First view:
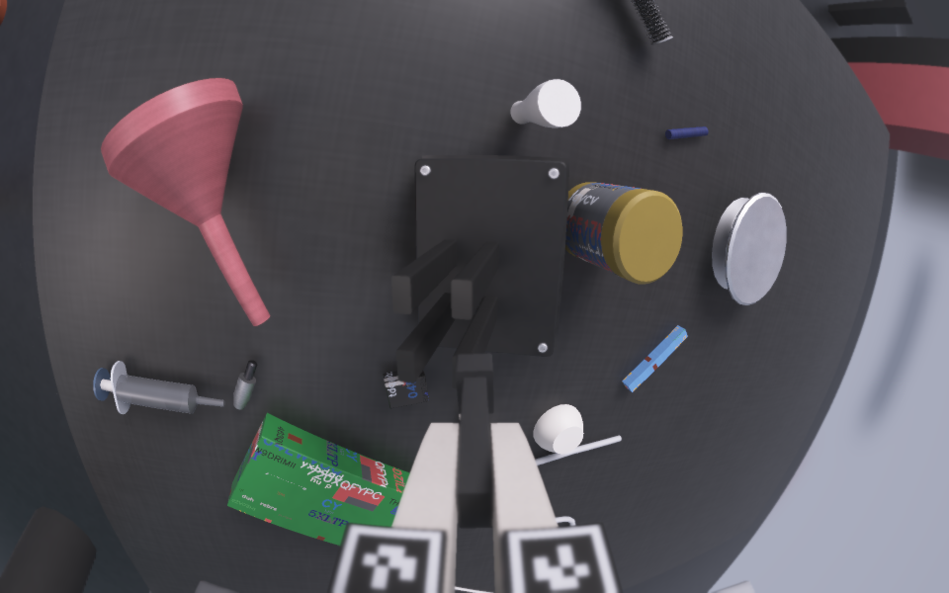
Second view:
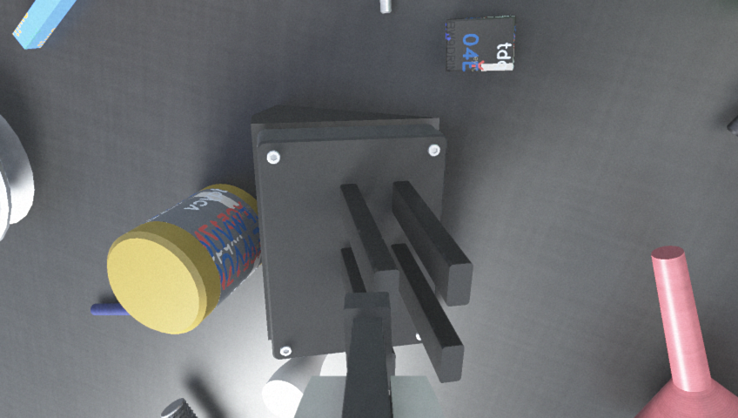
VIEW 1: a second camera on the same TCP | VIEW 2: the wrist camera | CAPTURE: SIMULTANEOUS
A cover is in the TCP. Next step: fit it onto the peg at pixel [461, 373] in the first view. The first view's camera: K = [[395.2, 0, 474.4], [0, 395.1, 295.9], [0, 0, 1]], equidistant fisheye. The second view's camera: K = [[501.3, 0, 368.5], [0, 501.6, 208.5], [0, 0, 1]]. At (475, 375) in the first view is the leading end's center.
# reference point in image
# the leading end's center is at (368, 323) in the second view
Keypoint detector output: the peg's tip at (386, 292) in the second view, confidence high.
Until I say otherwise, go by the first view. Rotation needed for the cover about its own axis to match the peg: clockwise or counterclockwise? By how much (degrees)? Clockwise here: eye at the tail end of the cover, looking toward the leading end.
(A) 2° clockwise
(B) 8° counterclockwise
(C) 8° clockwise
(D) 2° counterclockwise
A
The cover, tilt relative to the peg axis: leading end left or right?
Left
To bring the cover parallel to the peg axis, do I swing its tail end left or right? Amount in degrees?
Left, 13°
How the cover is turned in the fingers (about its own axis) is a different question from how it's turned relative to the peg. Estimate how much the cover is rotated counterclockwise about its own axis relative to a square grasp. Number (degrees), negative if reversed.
2
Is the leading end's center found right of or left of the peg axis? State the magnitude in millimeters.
Right, 4 mm
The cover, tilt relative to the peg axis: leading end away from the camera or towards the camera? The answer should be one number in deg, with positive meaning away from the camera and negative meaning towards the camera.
-4
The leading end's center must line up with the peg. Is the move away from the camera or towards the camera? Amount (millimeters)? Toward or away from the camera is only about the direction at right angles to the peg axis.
Away, 6 mm
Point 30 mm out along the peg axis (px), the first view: (437, 427)
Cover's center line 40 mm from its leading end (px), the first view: (475, 480)
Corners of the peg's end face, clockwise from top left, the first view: (451, 355), (471, 357), (471, 390), (452, 388)
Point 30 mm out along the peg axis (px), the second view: (419, 373)
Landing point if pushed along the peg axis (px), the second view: (363, 307)
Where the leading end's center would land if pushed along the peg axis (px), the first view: (479, 365)
